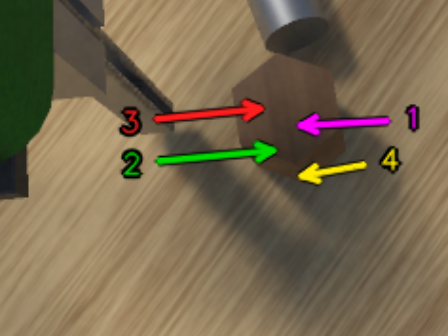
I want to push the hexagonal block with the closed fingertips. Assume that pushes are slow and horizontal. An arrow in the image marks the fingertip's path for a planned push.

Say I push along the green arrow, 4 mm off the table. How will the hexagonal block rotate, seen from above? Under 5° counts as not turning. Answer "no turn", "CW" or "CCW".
CCW
